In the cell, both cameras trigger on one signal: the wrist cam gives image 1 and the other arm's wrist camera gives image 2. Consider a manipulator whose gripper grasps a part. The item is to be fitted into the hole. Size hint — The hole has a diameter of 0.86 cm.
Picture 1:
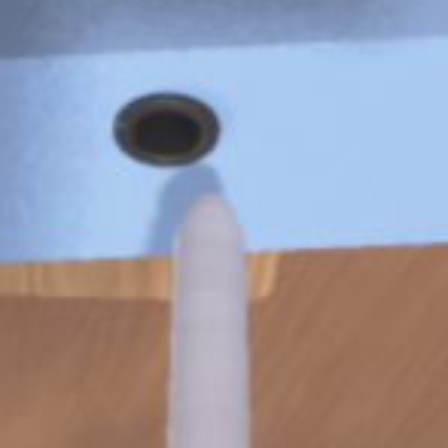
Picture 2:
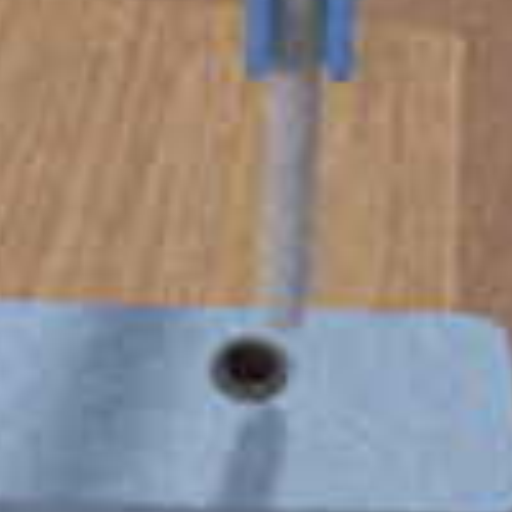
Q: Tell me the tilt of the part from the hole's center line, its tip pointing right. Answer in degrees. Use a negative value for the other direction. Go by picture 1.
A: 1
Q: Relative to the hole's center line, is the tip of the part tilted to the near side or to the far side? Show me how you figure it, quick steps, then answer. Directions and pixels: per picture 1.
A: If it were straight, the part would be seen about 53° from end-on
It's seen about 47° from end-on
Its tail end leans 53 - 47 = 6° to the near side, so its tip points to the far side
Final answer: Far side
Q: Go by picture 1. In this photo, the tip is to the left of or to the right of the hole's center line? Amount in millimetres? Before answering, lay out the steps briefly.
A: Tip at (209, 208), hole at (166, 136)
Gap along the axis ≈ 10.8 mm
Pushed straight in, it lands at (208, 135)
Its miss has a component of 42.2 px right
Scale that way ≈ 8.38 px/mm
Offset = 42.2 / 8.38 = 5.0 mm
Final answer: 5.0 mm right
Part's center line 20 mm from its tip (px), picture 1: (209, 354)
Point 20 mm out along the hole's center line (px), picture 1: (164, 277)
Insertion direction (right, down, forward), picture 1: [-0.01, -0.70, 0.71]
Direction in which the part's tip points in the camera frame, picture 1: [0.01, -0.63, 0.78]
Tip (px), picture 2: (284, 320)
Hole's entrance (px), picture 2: (250, 364)
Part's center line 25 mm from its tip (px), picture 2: (290, 194)
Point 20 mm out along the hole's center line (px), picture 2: (254, 278)
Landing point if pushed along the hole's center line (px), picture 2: (281, 366)
